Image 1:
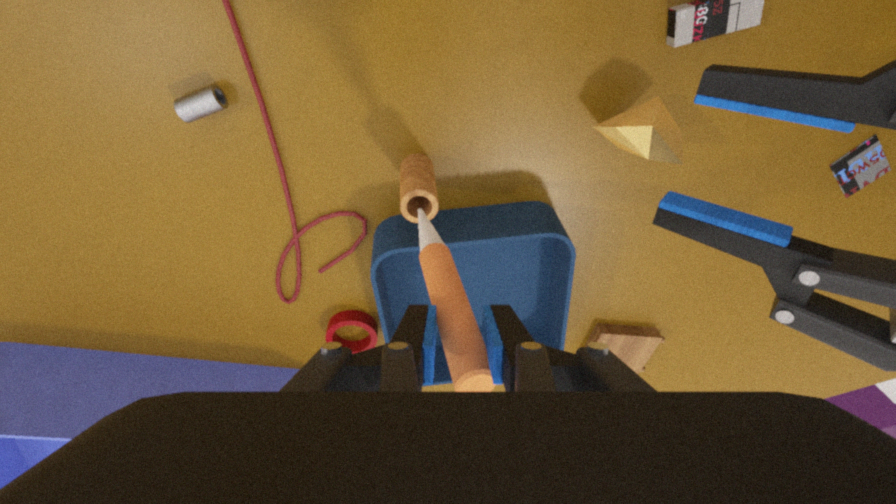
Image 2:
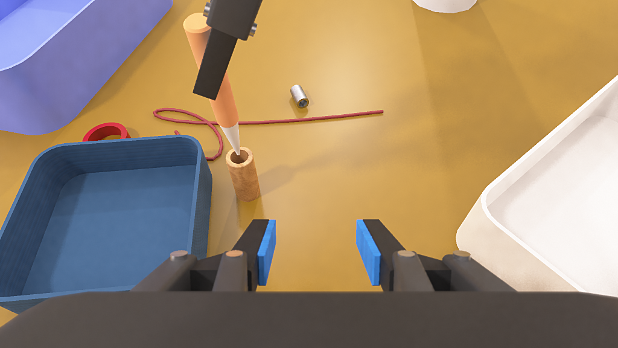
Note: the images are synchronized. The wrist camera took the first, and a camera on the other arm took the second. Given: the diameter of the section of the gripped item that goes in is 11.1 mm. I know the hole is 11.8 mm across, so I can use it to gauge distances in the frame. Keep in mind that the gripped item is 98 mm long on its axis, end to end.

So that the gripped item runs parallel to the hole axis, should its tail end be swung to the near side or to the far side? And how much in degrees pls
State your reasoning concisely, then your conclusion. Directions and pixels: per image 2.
If it were straight, the gripped item would be seen about 42° from end-on
It's seen about 35° from end-on
Its tail end leans 42 - 35 = 7° to the near side, so its tip points to the far side
=> 7° to the far side
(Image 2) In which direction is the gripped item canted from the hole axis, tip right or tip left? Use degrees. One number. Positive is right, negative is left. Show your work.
Tip at (238,153)
50 mm back along its center line: (222,100)
If it were straight, that would be at (223,92)
The difference has a component of 2.8 px left
At about 1.95 px/mm, that's 2.8 / 1.95 = 1.4 mm
Its tail end leans asin(1.4 / 50) = 2° that way, so its tip points right
=> 2
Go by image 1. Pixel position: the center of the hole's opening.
(419,207)
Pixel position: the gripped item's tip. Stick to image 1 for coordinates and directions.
(420,210)
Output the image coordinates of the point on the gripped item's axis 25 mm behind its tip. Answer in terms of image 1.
(430,241)
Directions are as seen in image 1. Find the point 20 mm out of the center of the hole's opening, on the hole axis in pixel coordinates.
(420,231)
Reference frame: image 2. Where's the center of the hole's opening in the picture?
(239,156)
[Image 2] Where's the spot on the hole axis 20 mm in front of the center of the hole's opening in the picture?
(233,135)
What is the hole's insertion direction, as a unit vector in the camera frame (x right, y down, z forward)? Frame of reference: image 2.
[0.01, 0.60, 0.80]
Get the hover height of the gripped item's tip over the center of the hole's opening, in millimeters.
2.9
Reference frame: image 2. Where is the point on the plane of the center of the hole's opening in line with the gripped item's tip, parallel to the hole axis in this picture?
(239,156)
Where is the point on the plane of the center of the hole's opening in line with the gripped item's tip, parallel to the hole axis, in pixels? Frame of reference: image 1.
(419,207)
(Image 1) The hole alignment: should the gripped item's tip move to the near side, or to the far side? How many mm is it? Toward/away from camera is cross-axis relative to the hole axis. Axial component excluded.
0.0 mm
